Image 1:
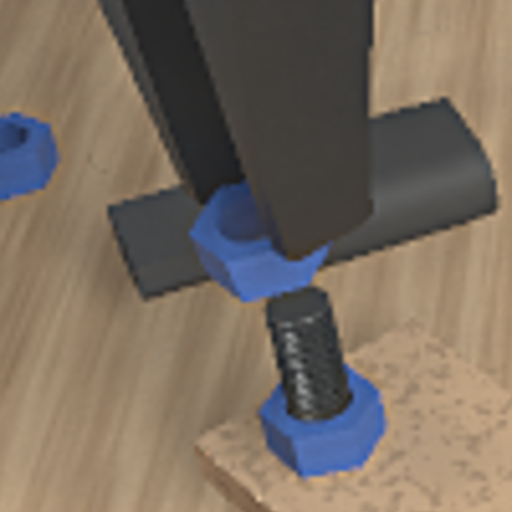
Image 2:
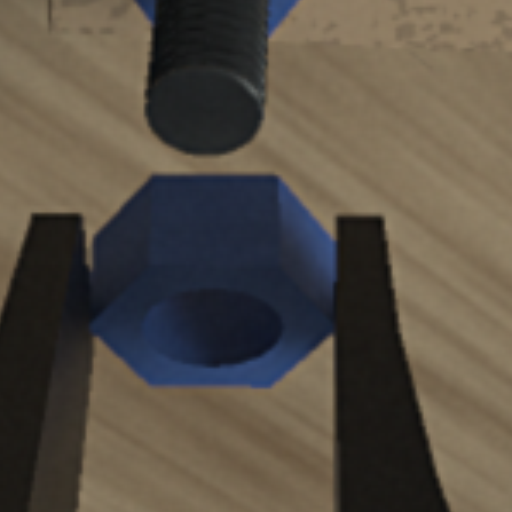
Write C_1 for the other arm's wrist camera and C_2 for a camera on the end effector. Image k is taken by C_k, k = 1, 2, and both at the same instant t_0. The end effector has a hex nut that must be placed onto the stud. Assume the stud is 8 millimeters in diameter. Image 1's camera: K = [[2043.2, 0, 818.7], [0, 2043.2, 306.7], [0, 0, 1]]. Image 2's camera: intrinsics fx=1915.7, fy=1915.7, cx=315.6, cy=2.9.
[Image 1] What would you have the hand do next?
Swing the hex nut's rear end 7° to the right and 6° away from the viewer, pivoting on its leading end. Shift the hex nut 1.7 mm to the right and 2.0 mm away from the viewer. Then guide it straight on.

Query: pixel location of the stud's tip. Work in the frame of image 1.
(296, 302)

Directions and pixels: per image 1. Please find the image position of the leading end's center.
(271, 258)

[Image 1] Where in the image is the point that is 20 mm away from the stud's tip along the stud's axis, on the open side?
(265, 164)

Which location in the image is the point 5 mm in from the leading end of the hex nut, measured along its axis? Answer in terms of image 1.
(258, 228)

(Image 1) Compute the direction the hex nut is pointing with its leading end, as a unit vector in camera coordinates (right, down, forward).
[0.11, 0.68, 0.72]

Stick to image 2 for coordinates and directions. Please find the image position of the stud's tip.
(204, 114)

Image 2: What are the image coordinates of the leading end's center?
(213, 234)

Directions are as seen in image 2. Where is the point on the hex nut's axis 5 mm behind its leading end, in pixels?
(213, 303)

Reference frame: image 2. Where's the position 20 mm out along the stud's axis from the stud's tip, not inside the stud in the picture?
(186, 350)

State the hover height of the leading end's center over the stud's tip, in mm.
8.4 mm

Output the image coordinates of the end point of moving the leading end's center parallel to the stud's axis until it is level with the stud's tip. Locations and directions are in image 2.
(219, 142)

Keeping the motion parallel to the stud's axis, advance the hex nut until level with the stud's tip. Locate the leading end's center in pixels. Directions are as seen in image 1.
(285, 315)

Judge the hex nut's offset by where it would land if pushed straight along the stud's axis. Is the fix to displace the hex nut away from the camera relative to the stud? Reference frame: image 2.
No

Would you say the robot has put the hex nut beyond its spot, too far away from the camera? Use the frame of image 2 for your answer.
Yes
